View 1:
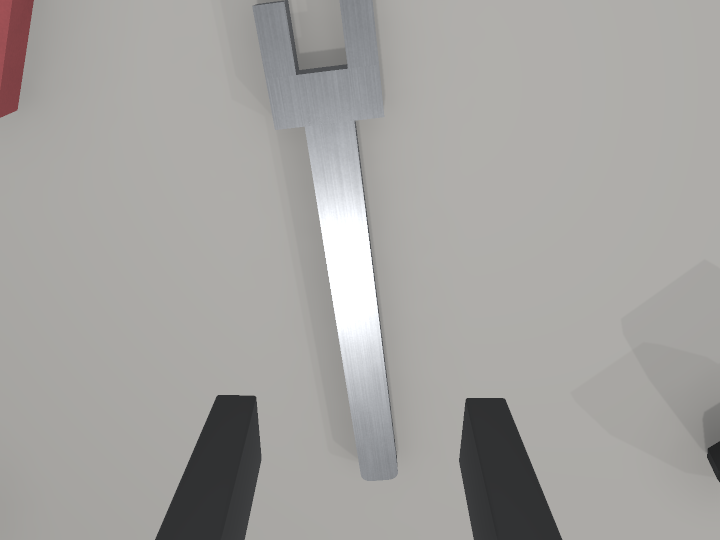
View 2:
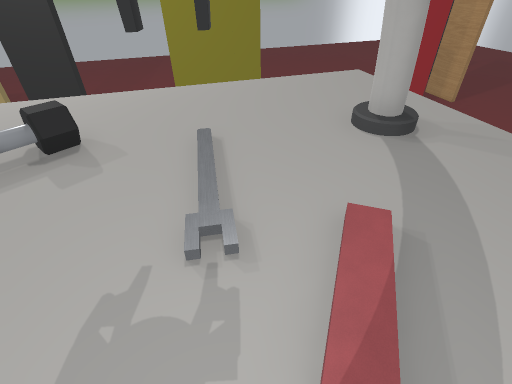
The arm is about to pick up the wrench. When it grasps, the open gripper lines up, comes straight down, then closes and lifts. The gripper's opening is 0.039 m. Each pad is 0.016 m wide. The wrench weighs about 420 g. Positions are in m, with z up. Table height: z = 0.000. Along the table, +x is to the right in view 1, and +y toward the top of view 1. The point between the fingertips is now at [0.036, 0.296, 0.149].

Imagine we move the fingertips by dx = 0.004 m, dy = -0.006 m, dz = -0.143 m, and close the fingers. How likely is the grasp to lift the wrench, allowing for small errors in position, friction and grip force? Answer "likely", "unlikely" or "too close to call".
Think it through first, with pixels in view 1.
Open fingertips: [324, 199] and [421, 200]
Their height above the table: 0.006 m
Way in: a finger hits the wrench at [323, 185].
Answer: unlikely

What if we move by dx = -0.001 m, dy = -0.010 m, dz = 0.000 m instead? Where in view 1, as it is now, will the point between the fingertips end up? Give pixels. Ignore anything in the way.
[358, 468]

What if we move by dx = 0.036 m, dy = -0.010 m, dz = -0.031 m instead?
[507, 375]

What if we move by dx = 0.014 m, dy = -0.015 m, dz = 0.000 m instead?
[429, 487]

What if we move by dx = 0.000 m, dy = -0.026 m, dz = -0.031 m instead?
[361, 424]
